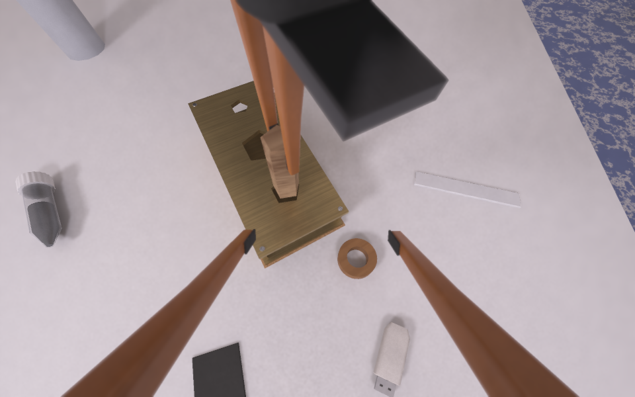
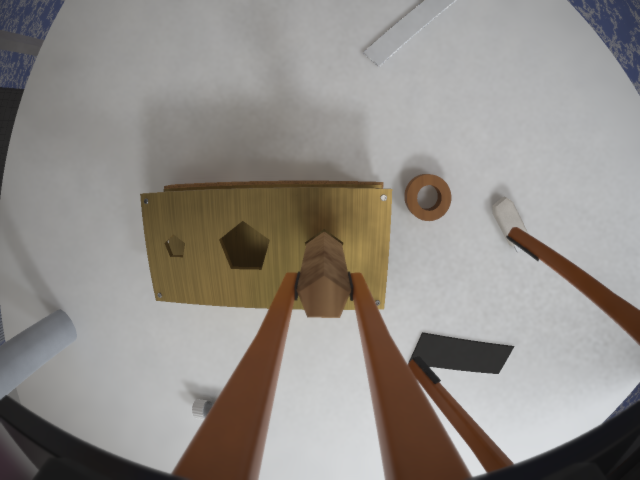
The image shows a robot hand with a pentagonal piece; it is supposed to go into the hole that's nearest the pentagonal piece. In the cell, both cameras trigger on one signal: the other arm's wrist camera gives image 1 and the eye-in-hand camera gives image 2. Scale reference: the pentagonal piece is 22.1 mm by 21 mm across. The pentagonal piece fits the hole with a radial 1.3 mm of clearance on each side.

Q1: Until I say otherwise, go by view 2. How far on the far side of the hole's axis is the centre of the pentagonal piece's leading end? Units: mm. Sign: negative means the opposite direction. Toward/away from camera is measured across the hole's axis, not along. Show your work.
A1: View 2: leading end at (324, 249), hole at (324, 248)
View 1: leading end at (286, 187), hole at (285, 190)
Let g be the gap along the axis, d the offset away from view 2's camera, and s the offset to the right in view 2
s ≈ 0.0 mm
In view 2 it looks 0.1 mm out along the axis: 0.28 g + 0.96 d = 0.1
In view 1 it looks 2.2 mm out along the axis: 0.42 g - 0.28 d - 0.86 s = 2.2
Solving: g = 4.4 mm, d = -1.2 mm
=> -1.2
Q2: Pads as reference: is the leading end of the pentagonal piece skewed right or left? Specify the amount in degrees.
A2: 0°
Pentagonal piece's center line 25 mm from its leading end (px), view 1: (284, 173)
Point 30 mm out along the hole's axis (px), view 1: (283, 174)
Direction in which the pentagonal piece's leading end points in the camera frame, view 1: [-0.05, 0.38, 0.92]
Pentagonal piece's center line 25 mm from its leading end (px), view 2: (324, 262)
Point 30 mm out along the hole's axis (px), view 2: (324, 264)
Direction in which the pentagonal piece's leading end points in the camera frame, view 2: [0.02, -0.24, 0.97]
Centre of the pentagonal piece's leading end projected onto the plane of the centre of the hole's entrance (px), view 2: (324, 247)
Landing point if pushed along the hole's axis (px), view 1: (287, 189)
